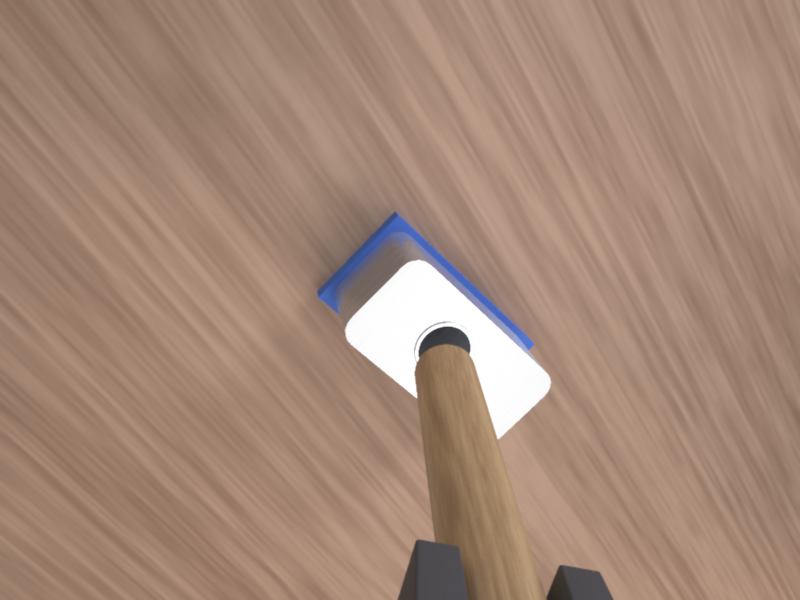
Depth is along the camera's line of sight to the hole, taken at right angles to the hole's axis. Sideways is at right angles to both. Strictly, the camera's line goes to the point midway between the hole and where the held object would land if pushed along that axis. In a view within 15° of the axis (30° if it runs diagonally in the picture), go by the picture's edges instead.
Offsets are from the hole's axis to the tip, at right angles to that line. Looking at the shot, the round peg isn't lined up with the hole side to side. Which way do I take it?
Right
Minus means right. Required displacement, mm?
-3.2 mm
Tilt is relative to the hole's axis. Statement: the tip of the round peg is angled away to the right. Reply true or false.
true
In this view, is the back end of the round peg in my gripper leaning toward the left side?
Yes
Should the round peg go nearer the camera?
No
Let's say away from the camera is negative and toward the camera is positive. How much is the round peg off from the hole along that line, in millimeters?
+19.8 mm
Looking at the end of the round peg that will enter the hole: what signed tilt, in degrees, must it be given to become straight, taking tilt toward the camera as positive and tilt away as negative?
5°
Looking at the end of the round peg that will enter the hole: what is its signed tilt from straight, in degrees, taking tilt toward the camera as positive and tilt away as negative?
-5°
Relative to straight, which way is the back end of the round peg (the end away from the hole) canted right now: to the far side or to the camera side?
Camera side
